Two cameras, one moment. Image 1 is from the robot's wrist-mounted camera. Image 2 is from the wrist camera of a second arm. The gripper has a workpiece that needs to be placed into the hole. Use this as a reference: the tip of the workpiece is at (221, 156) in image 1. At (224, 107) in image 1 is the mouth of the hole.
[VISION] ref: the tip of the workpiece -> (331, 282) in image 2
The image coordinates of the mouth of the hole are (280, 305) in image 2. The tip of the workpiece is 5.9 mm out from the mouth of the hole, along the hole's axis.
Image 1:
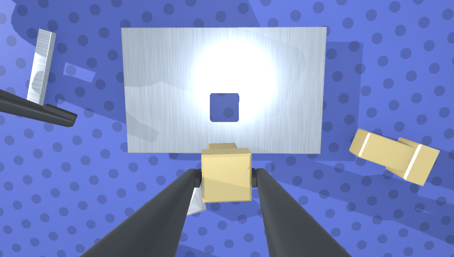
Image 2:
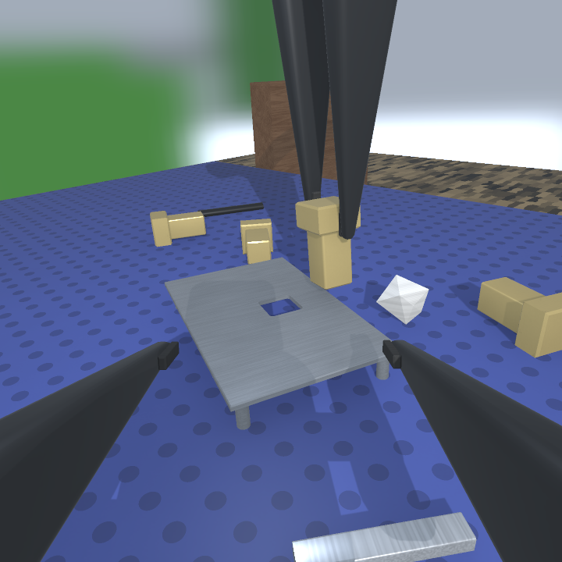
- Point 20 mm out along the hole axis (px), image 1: (223, 110)
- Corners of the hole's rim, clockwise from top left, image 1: (209, 92), (239, 92), (239, 122), (209, 122)
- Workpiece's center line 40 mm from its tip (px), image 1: (227, 179)
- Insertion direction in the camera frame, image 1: [0.02, -0.16, 0.99]
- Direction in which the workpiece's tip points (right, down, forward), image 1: [-0.07, -0.16, 0.99]
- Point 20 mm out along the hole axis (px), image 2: (278, 266)
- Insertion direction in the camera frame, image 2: [0.05, 0.91, 0.42]
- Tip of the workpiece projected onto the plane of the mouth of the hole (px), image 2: (330, 293)
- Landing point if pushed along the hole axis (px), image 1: (222, 153)
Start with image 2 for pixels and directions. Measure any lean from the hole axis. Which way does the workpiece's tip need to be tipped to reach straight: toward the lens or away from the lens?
Away from the lens, by 5°.
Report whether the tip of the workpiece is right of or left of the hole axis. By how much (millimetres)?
Right, 24.9 mm
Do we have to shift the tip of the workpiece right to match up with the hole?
No
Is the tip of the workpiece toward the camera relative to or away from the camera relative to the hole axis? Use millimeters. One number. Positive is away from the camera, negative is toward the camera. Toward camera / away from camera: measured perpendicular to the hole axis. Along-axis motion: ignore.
11.1
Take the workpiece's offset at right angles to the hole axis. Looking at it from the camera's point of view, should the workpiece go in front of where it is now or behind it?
front
